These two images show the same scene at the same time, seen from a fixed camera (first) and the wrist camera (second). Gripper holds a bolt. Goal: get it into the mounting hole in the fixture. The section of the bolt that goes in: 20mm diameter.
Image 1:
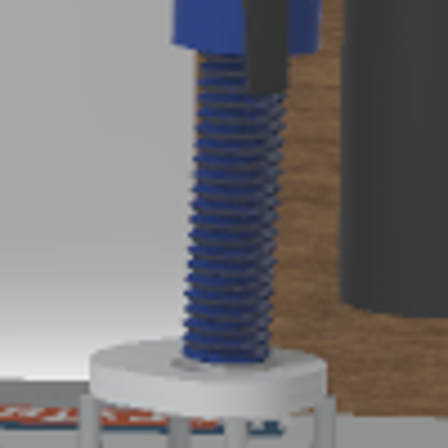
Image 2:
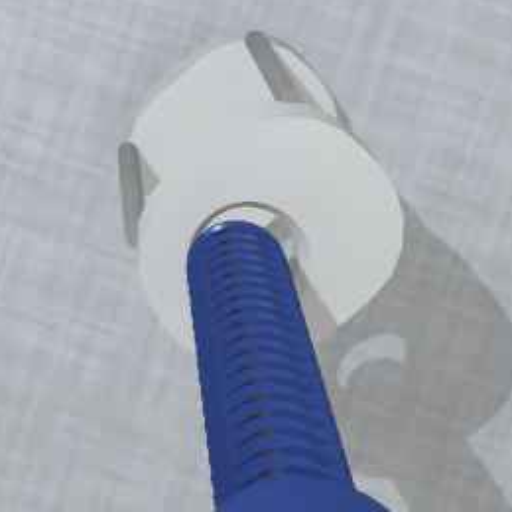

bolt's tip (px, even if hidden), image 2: [236, 266]
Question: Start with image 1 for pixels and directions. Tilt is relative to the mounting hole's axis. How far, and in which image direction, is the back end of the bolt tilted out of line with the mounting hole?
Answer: 3° to the right
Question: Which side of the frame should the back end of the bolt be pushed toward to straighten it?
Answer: Left
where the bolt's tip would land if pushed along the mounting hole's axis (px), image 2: [235, 260]
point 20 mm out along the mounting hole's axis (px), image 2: [269, 328]
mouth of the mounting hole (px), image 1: [226, 363]
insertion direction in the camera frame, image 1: [0.01, 0.95, 0.31]
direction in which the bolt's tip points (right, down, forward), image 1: [-0.05, 0.94, 0.34]
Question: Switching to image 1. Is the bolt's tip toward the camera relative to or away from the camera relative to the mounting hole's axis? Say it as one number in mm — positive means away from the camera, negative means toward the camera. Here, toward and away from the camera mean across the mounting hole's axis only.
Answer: -2.8
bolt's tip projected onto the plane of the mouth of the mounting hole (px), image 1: [225, 365]
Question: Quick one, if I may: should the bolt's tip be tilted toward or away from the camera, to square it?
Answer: Toward
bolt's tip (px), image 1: [225, 356]
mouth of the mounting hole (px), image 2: [249, 263]
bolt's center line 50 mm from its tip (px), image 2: [282, 486]
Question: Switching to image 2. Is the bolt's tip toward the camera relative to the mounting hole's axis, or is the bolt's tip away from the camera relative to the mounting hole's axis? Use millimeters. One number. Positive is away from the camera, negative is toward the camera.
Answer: -1.4
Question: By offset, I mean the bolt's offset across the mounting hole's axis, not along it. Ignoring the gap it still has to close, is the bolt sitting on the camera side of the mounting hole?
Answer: Yes
